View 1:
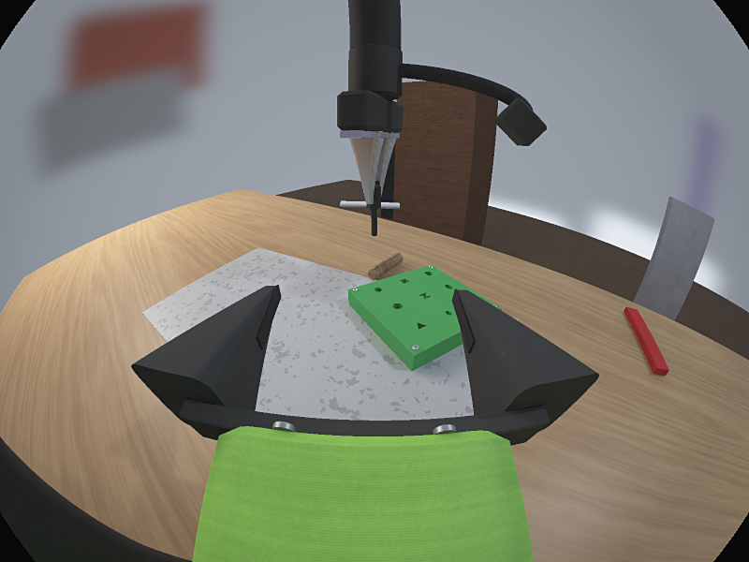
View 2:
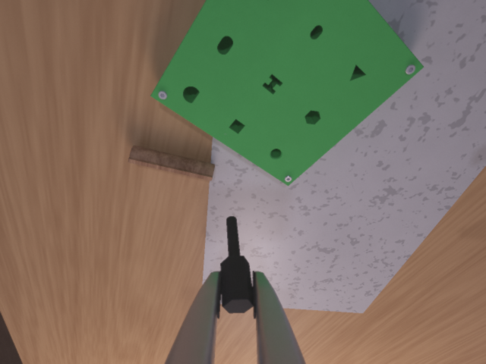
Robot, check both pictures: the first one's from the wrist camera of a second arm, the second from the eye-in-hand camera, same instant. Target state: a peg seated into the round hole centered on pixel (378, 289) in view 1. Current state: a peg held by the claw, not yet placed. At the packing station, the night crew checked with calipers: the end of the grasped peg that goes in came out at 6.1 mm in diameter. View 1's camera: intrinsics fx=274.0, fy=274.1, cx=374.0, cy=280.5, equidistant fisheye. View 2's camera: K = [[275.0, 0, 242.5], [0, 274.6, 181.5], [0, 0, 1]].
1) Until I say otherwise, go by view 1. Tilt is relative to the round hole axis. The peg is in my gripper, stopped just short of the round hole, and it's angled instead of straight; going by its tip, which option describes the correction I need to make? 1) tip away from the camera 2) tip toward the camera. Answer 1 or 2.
2
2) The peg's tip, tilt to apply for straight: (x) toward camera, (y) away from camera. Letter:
x
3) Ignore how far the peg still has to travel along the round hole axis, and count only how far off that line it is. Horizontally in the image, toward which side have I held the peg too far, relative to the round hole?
The left.
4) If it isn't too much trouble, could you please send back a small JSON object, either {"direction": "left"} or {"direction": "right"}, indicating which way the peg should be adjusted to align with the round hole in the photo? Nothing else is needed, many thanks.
{"direction": "right"}
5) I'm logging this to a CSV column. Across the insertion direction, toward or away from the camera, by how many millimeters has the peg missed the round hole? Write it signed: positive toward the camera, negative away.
-32.3
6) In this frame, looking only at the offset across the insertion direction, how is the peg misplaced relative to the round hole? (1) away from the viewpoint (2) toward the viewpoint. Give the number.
1
